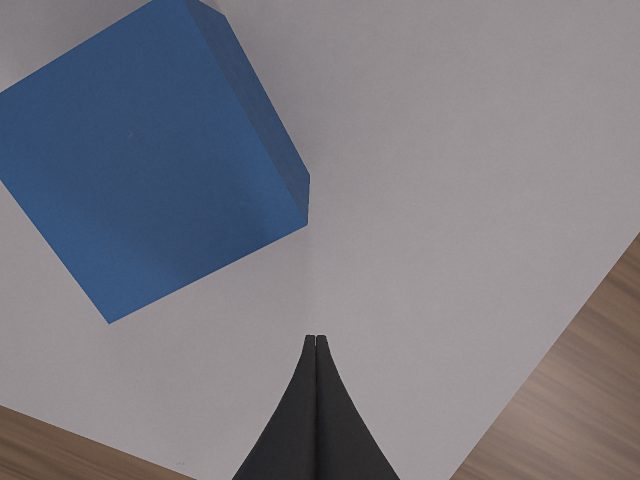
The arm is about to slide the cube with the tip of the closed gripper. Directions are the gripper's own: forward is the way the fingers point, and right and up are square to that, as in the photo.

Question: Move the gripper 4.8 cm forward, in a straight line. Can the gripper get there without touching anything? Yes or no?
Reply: Yes

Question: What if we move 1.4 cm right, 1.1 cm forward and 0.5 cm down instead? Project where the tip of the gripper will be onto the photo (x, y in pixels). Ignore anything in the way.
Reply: [356, 341]

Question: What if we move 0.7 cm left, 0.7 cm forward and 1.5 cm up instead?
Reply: [295, 287]
